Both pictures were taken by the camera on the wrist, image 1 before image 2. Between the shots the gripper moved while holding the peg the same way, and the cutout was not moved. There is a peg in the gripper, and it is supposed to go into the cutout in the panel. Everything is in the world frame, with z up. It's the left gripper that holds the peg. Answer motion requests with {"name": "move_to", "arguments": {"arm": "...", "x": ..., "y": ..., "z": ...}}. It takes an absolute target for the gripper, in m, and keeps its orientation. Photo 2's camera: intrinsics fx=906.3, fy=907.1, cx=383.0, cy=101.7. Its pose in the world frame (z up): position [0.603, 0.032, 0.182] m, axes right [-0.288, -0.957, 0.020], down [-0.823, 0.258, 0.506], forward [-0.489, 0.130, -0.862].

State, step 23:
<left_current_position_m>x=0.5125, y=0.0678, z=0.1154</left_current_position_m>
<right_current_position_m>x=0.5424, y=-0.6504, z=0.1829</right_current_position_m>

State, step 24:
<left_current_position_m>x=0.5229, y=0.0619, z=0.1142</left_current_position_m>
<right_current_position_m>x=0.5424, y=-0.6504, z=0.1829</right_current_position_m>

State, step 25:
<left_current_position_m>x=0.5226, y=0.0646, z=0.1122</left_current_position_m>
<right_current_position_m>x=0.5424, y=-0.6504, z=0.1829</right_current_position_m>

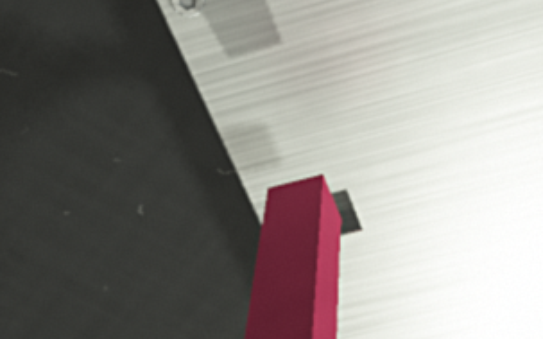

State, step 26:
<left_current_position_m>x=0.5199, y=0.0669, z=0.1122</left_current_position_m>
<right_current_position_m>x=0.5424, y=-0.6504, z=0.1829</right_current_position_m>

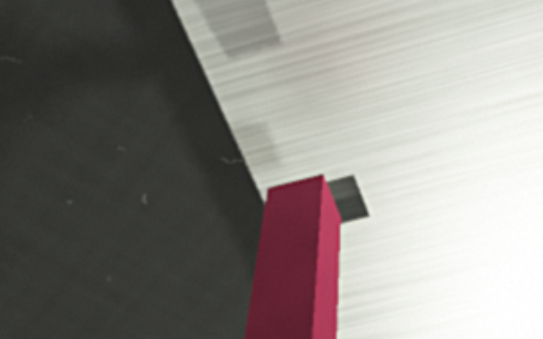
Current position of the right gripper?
x=0.5424, y=-0.6504, z=0.1829
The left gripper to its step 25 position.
{"name": "move_to", "arguments": {"arm": "left", "x": 0.5226, "y": 0.0646, "z": 0.1122}}
